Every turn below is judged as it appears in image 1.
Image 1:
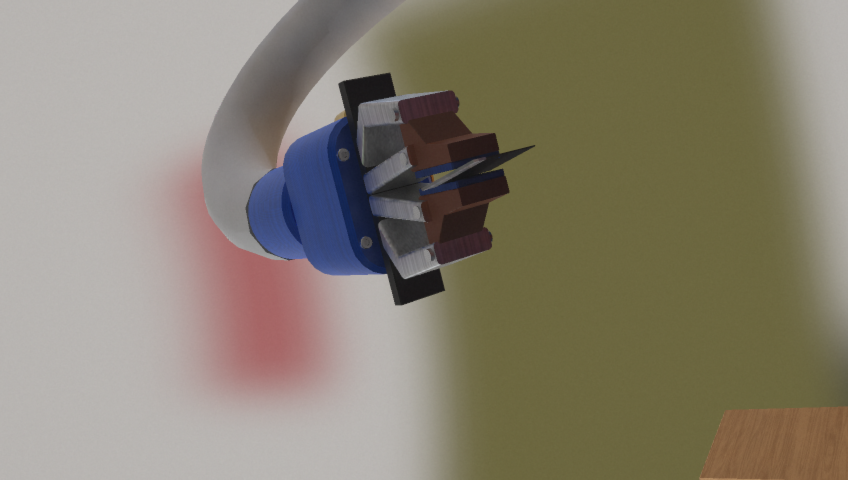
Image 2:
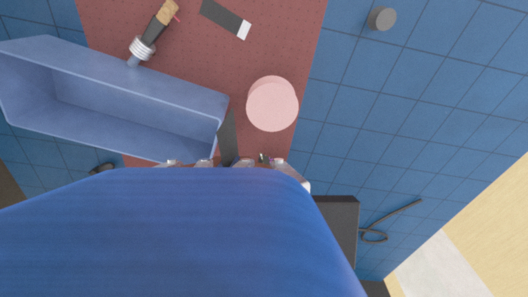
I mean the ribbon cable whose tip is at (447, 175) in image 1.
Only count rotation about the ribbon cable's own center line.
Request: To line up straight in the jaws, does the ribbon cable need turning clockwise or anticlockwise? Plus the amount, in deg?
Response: 14 degrees clockwise
